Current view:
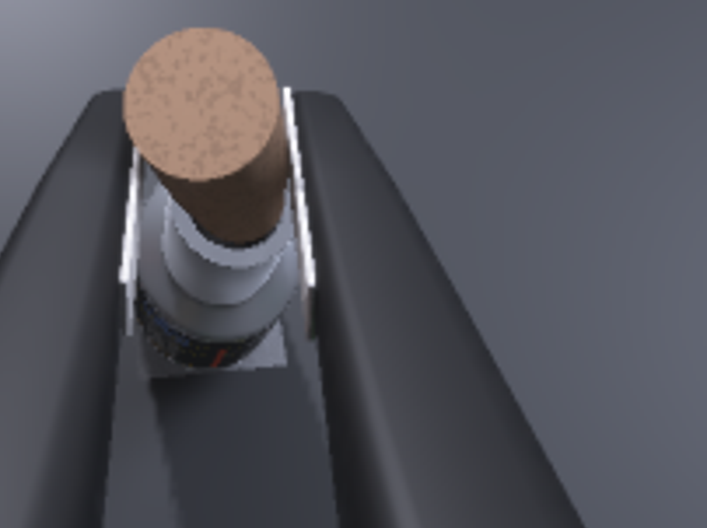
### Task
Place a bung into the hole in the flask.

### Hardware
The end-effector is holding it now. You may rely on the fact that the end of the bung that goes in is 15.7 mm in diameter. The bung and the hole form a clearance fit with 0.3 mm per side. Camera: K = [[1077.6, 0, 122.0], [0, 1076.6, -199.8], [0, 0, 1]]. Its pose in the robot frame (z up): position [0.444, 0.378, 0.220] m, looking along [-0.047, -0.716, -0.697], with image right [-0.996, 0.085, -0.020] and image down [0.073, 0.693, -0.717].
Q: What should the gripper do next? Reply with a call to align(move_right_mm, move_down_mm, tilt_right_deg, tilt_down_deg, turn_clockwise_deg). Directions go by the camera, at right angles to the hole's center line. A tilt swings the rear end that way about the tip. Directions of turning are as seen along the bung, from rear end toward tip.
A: align(3.1, -8.4, 12, 2, 0)
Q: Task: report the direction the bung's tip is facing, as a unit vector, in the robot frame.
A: [-0.20, -0.15, -0.97]
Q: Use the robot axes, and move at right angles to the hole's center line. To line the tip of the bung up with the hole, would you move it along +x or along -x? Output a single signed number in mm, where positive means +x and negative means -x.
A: -3.9
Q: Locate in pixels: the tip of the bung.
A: (238,193)
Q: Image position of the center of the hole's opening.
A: (235,196)
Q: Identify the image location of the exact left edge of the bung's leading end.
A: (192,196)
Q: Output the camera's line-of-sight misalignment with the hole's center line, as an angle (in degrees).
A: 15 degrees
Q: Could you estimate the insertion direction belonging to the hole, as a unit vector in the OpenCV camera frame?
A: [0.00, 0.56, 0.83]
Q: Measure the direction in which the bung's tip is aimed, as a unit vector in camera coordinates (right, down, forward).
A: [0.20, 0.58, 0.79]
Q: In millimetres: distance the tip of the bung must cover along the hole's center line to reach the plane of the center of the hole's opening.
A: Hard to tell when looking along the axis: probably 26 to 46 mm. A side view would settle it.
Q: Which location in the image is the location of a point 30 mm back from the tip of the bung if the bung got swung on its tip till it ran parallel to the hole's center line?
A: (262,122)
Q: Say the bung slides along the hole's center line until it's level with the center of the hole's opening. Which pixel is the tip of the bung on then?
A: (218,251)
